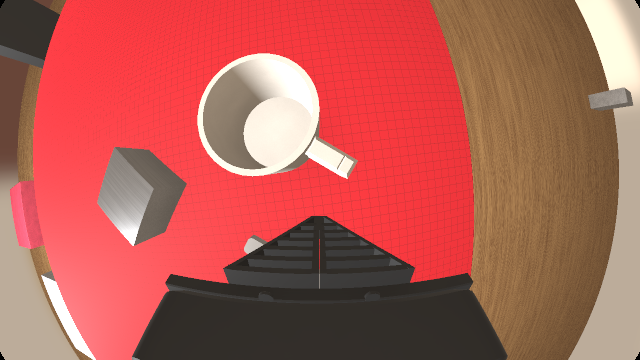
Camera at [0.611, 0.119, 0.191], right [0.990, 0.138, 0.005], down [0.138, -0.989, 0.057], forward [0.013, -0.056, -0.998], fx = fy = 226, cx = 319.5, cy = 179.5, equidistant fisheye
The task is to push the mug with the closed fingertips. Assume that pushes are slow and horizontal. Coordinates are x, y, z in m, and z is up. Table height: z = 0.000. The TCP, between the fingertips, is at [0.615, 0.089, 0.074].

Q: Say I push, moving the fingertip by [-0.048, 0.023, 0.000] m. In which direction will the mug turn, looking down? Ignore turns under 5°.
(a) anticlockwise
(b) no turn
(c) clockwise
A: c

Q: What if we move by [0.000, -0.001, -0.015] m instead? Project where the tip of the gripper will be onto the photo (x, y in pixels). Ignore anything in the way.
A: [318, 218]

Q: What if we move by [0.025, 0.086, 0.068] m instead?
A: [439, 1]

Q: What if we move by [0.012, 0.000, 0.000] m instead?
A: [341, 226]

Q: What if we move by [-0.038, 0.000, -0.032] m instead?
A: [263, 204]
